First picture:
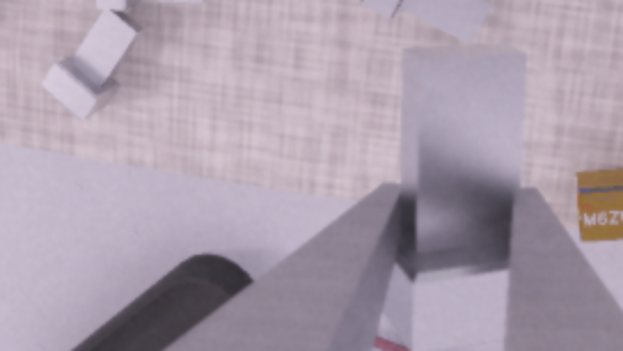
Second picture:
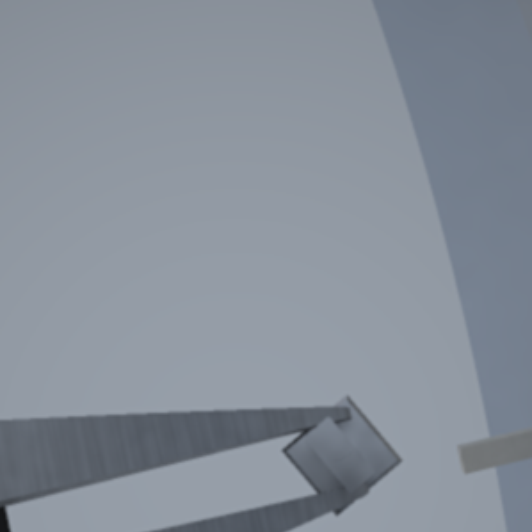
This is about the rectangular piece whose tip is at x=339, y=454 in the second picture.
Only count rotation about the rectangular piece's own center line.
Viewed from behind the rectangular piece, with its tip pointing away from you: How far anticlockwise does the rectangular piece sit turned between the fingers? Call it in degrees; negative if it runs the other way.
-27
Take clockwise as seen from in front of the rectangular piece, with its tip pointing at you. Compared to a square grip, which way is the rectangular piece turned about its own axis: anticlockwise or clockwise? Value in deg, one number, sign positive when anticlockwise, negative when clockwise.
27
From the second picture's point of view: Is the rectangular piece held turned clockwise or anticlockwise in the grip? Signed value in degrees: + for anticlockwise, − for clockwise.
27
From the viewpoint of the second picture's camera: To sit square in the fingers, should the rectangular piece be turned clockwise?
yes
